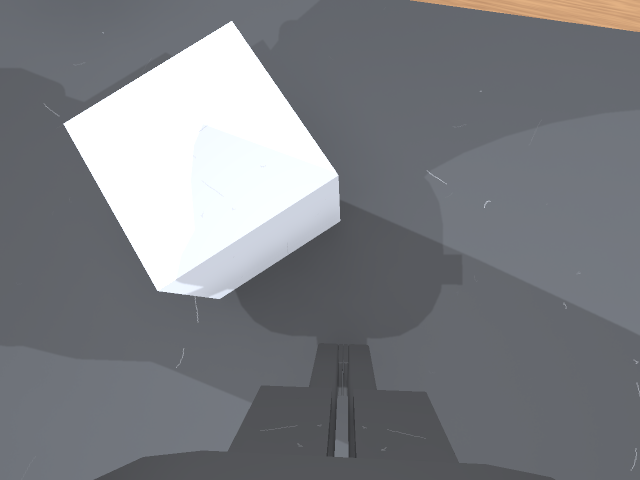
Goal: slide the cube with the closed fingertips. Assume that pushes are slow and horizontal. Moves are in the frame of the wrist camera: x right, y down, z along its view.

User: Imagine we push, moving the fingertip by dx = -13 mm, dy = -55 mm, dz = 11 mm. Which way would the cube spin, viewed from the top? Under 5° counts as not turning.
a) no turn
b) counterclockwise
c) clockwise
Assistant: b

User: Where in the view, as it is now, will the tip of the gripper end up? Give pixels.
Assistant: [308, 214]

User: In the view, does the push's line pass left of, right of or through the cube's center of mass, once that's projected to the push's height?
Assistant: Right of it
